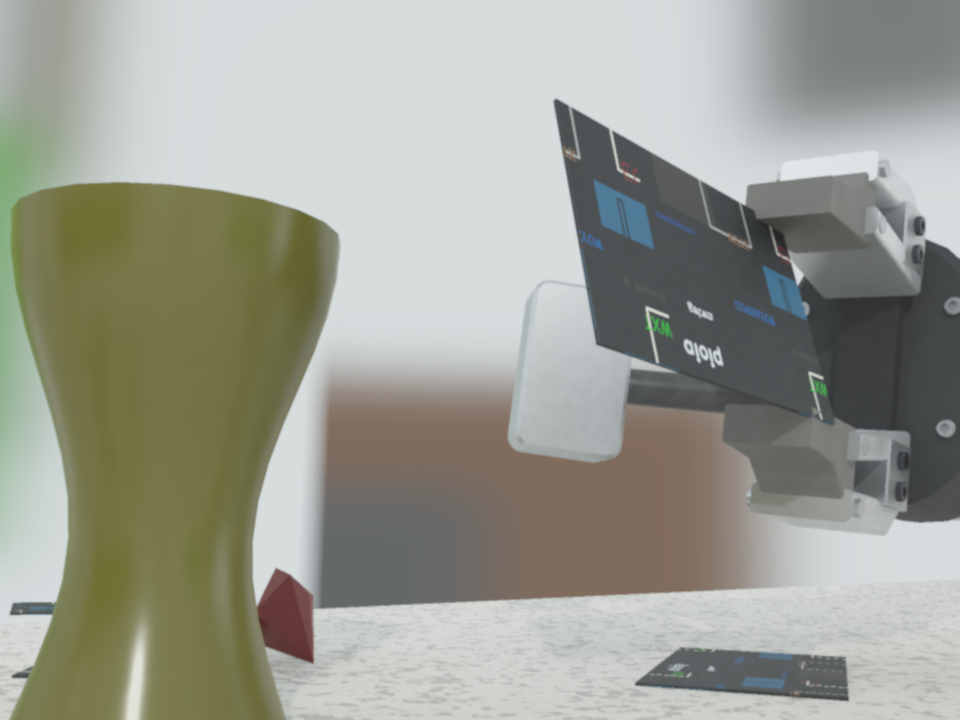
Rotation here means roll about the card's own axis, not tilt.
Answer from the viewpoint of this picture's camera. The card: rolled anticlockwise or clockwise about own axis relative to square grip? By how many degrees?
anticlockwise, 21°
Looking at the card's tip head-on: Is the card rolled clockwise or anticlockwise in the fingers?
anticlockwise
